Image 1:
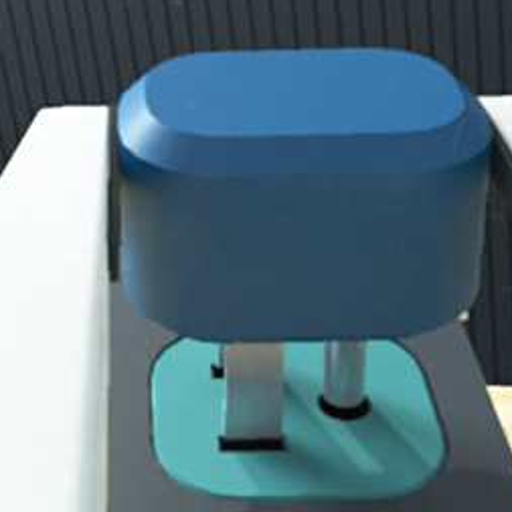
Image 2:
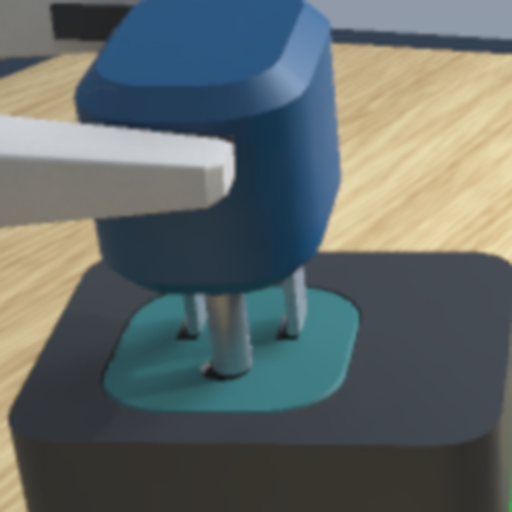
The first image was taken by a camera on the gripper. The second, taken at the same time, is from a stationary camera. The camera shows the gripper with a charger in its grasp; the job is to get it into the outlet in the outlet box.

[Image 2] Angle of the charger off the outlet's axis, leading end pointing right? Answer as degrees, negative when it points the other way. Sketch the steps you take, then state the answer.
Leading end at (241, 344)
30 mm back along its center line: (213, 114)
If it were straight, that would be at (213, 114)
The difference has a component of 0.0 px left
At about 8.75 px/mm, that's 0.0 / 8.75 = 0.0 mm
Its back end leans asin(0.0 / 30) = 0° that way
=> 0

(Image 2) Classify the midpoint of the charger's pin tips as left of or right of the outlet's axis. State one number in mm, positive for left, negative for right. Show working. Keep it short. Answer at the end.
Leading end at (241, 344), outlet at (233, 345)
Gap along the axis ≈ 0.2 mm
Pushed straight in, it lands at (241, 345)
Its miss has a component of 7.6 px right
Scale that way ≈ 8.06 px/mm
Offset = 7.6 / 8.06 = 0.9 mm
=> -0.9

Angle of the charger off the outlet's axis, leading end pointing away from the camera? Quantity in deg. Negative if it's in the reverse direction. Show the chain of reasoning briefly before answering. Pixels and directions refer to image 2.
Leading end at (241, 344)
30 mm back along its center line: (213, 114)
If it were straight, that would be at (213, 114)
The difference has a component of 0.0 px away from the camera
At about 3.25 px/mm, that's 0.0 / 3.25 = 0.0 mm
Its back end leans asin(0.0 / 30) = 0° that way
=> 0

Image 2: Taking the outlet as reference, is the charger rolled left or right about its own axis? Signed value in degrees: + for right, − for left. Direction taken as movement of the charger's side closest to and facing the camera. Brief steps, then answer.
Across its leading end, its midline runs from (185, 344) to (297, 345)
Matched to the outlet, that would run from (185, 344) to (297, 345)
So it's rolled about 0°
=> 0

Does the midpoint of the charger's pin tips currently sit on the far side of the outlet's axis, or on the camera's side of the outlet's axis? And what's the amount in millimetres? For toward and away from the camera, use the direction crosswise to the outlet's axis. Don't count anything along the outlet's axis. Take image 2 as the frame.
camera's side, 0.3 mm

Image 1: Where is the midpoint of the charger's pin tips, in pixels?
(292, 398)

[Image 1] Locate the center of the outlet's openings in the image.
(292, 404)

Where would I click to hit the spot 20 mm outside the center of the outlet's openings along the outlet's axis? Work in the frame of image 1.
(297, 256)

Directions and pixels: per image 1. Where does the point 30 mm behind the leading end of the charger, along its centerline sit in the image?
(298, 170)

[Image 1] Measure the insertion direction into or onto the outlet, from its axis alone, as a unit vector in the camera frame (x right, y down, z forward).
[0.03, 0.92, 0.39]

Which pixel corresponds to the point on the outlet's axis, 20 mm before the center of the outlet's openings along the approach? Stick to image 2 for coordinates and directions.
(215, 196)

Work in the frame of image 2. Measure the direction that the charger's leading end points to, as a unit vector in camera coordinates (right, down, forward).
[0.04, 0.81, 0.58]

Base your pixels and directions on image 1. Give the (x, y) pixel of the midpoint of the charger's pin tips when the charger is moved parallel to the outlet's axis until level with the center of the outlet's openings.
(292, 399)
